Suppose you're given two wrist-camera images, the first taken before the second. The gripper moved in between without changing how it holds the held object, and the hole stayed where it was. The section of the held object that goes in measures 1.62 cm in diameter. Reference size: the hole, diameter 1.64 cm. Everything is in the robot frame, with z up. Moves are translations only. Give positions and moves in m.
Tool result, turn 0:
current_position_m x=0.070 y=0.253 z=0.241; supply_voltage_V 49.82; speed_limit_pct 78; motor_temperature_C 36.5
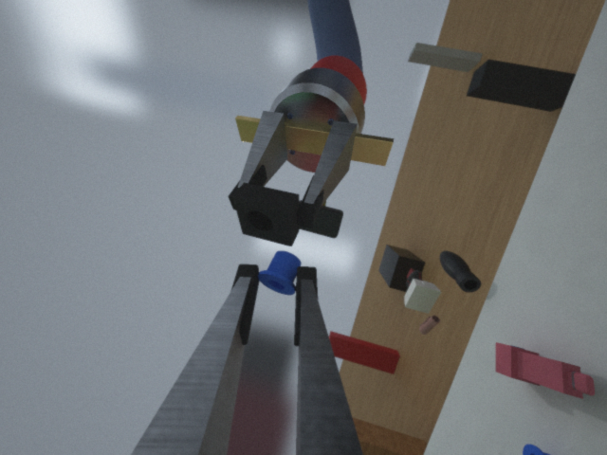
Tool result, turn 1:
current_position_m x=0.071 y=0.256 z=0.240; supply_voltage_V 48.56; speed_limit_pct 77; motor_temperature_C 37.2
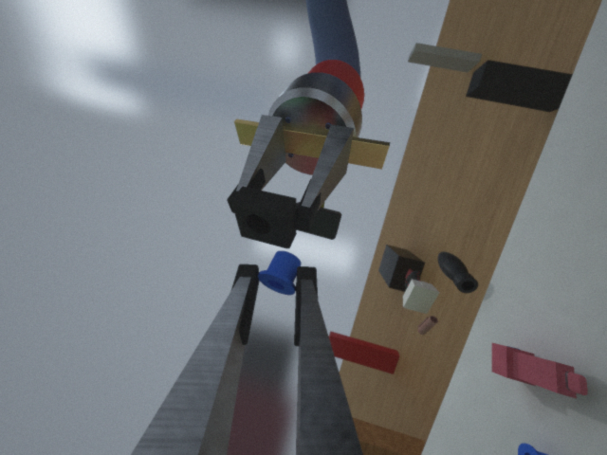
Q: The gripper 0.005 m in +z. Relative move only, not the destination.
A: x=0.000 y=0.000 z=0.005
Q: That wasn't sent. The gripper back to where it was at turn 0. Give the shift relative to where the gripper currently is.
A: x=-0.001 y=-0.003 z=0.001
